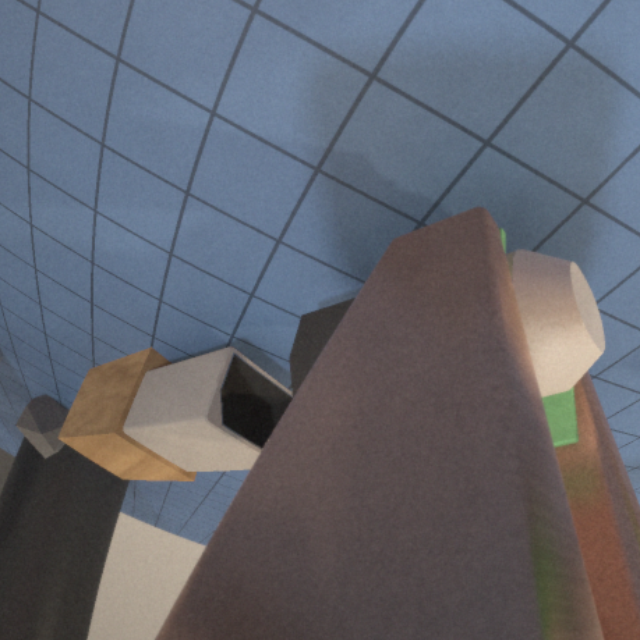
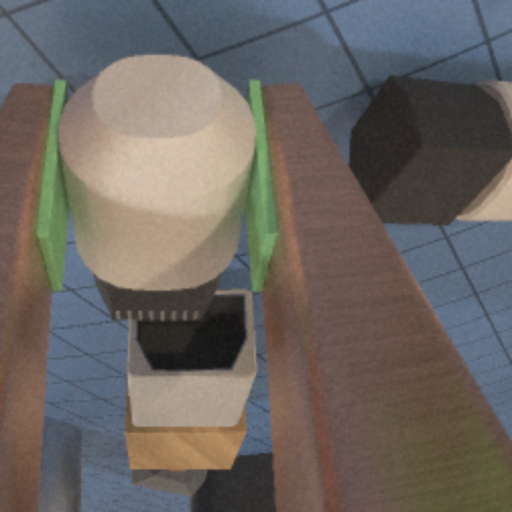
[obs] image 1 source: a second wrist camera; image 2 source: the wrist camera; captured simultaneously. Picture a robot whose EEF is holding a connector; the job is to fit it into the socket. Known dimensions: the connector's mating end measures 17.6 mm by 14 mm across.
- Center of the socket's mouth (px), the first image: (256, 408)
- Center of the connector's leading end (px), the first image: (326, 378)
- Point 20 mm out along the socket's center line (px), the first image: (328, 393)
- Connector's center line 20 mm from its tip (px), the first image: (427, 354)
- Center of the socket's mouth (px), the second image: (191, 332)
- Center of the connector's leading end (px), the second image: (157, 278)
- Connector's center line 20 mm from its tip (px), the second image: (157, 213)
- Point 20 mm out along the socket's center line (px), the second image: (196, 285)
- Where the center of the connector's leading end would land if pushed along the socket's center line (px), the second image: (157, 337)
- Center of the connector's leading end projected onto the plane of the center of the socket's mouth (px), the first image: (234, 398)
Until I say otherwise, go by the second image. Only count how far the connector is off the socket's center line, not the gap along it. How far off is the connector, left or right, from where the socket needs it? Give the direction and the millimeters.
6 mm left
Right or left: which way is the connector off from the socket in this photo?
It's off to the left.
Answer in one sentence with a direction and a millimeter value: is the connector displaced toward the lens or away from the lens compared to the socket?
It is displaced 1 mm toward the lens.
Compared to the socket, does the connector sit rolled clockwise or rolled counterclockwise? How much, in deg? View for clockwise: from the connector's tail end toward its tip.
1° counterclockwise
